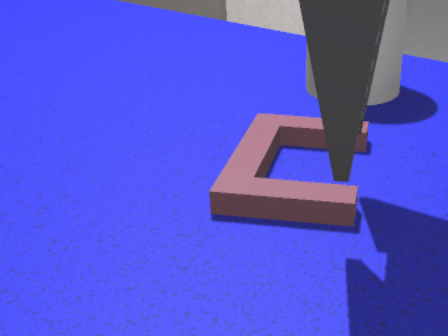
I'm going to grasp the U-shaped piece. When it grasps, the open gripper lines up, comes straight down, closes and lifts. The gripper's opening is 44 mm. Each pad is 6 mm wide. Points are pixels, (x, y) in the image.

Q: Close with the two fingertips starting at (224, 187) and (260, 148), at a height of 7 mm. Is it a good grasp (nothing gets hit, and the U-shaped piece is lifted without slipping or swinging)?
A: No
